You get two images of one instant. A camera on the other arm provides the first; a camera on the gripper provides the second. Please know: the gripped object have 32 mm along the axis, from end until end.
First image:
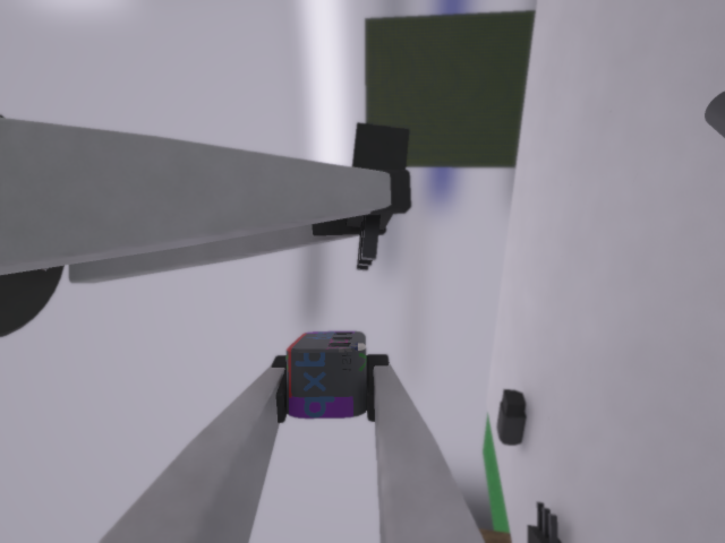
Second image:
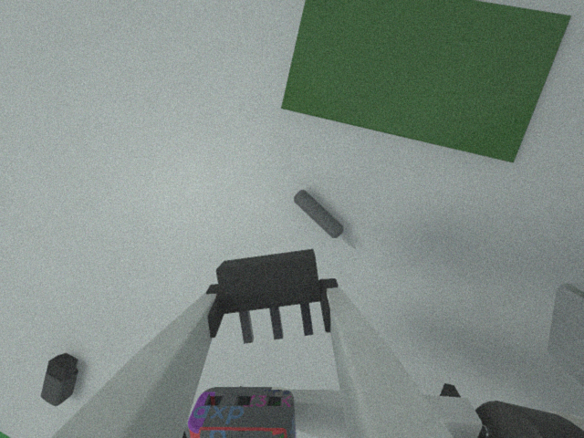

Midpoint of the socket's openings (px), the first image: (342, 338)
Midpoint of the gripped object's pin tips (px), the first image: (365, 265)
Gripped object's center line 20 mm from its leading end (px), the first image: (371, 195)
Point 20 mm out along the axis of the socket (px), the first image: (341, 274)
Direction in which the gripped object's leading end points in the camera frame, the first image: [-0.10, 0.99, -0.12]
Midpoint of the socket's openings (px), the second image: (244, 399)
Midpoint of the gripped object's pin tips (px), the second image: (278, 337)
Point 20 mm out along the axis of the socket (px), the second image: (239, 354)
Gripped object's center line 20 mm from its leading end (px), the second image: (271, 288)
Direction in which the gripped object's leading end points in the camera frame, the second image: [0.14, 0.98, 0.11]
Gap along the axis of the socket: 22 mm
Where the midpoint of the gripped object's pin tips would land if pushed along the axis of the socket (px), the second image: (282, 385)
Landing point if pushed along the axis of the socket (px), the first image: (366, 345)

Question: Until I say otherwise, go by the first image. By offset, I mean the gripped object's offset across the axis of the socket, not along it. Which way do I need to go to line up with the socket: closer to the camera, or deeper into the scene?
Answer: Deeper into the scene.

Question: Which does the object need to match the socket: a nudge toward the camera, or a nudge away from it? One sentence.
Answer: It needs a nudge away from the camera.

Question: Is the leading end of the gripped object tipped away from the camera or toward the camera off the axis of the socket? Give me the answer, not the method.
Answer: Toward

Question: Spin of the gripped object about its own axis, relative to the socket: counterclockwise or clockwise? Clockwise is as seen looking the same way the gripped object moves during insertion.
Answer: Counterclockwise

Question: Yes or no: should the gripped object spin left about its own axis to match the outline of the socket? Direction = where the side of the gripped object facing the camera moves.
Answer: Yes
